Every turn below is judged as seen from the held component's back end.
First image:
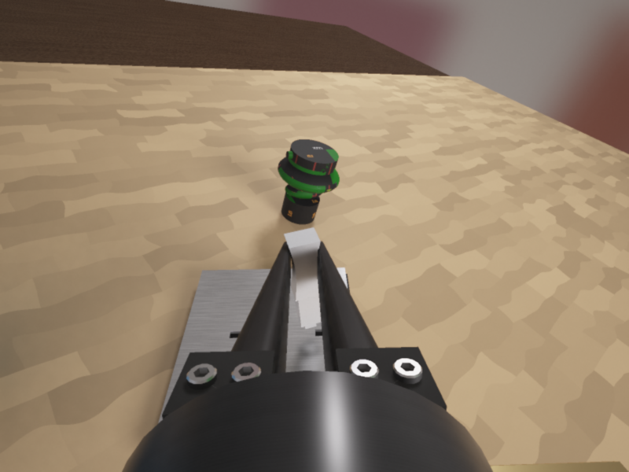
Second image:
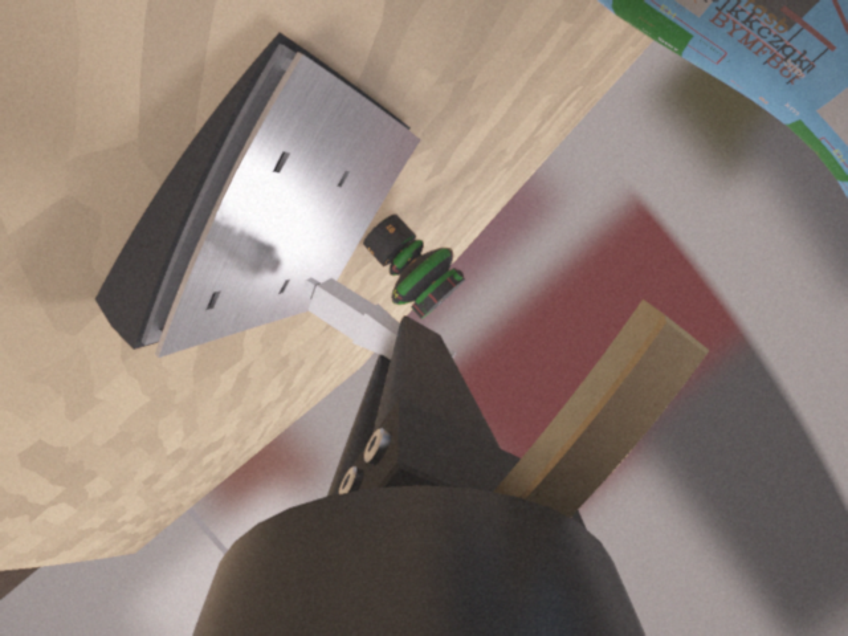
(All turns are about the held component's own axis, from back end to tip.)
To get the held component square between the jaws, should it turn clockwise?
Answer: Yes
